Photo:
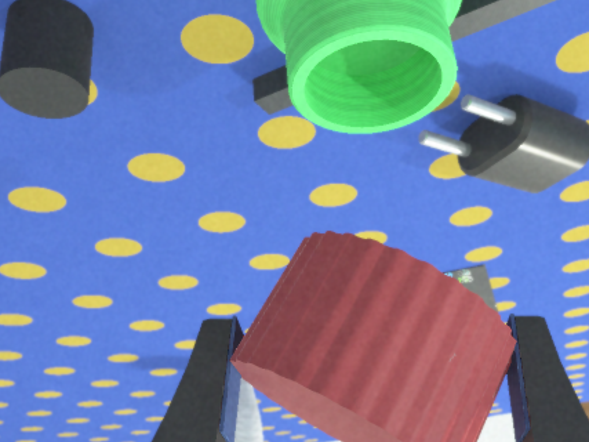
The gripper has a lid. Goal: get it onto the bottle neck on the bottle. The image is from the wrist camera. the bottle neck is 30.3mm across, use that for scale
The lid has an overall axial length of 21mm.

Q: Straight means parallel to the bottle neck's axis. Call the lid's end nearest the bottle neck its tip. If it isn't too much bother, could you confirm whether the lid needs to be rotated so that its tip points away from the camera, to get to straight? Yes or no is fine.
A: No

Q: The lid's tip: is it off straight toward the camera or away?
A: Away, by 4°.

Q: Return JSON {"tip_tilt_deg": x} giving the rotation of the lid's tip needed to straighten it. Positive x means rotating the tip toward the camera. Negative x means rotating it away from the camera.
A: {"tip_tilt_deg": 4}

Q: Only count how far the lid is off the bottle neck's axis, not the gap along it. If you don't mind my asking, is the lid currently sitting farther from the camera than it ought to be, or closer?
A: farther

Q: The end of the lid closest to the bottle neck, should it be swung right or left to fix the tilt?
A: It should be swung left.

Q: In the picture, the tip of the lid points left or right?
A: right

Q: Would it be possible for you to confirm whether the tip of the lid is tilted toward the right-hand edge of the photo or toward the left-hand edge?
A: It is tilted toward the right-hand edge.
